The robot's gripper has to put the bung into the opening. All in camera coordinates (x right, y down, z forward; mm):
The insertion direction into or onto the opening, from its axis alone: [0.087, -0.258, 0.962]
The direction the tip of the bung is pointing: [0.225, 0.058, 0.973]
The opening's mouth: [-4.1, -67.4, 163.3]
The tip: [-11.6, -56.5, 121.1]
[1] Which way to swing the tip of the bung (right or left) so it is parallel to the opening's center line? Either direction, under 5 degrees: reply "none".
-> Left
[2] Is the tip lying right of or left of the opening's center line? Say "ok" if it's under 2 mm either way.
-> Left
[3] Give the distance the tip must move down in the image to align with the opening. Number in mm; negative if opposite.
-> 0.4
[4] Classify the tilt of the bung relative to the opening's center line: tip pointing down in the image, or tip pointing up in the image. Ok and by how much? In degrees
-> 18 degrees down
